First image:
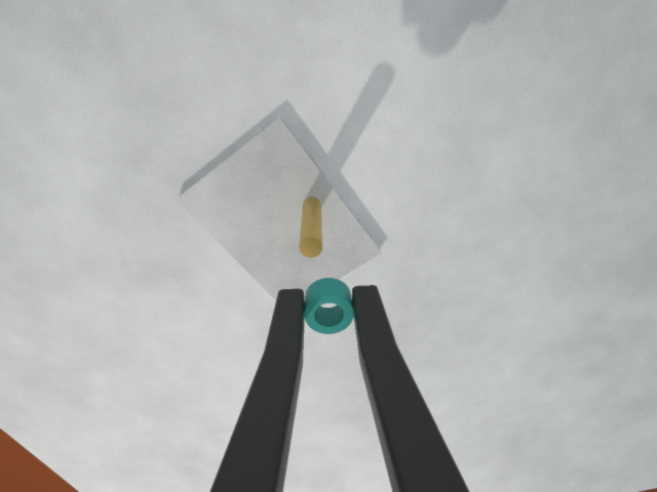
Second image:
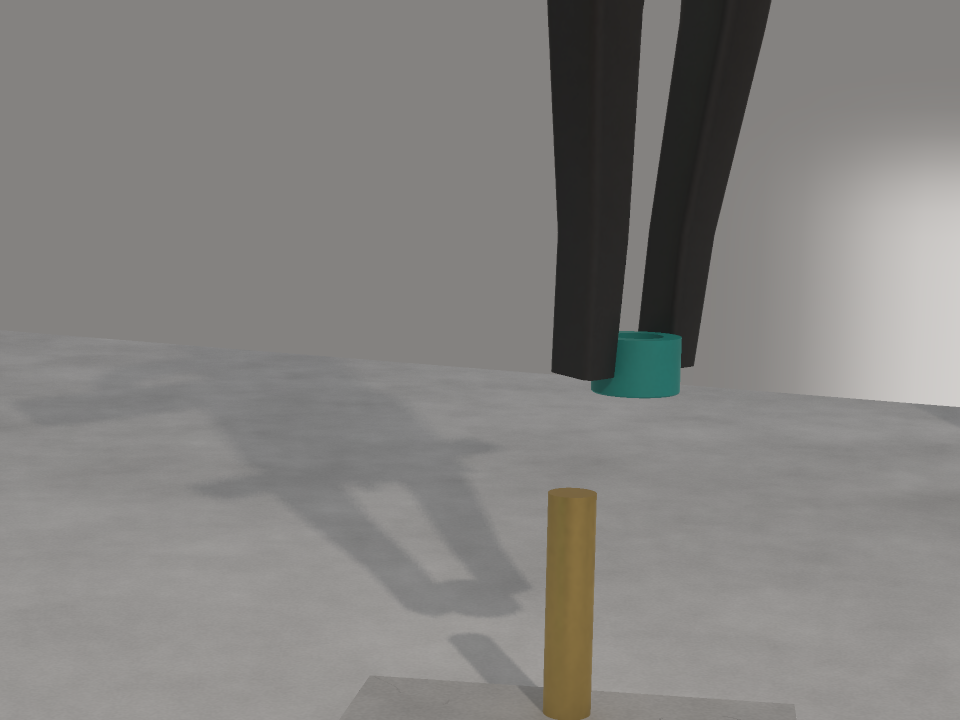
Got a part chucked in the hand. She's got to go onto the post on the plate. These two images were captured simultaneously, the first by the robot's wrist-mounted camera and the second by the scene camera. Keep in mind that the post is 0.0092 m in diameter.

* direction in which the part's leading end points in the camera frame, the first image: [-0.03, -0.48, 0.88]
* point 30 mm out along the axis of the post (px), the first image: (309, 292)
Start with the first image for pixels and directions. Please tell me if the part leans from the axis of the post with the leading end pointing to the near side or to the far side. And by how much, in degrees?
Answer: 0 degrees
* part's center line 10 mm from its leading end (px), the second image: (636, 338)
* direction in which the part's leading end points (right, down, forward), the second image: [-0.02, 0.99, 0.13]
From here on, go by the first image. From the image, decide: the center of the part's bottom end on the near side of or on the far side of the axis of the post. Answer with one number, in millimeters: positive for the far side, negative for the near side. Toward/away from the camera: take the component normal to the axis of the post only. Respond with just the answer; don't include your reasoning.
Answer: 9.2
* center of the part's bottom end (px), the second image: (635, 391)
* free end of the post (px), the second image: (572, 492)
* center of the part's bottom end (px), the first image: (328, 296)
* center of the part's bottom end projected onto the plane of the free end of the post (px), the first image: (326, 267)
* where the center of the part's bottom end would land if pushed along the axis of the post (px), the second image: (631, 496)
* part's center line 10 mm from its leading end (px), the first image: (329, 314)
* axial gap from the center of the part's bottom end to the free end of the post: 19.7 mm
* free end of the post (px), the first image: (310, 247)
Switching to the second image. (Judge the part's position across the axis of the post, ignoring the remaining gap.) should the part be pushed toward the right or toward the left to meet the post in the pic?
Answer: toward the left
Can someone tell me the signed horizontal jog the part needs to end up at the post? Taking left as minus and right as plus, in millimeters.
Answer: -11.1 mm
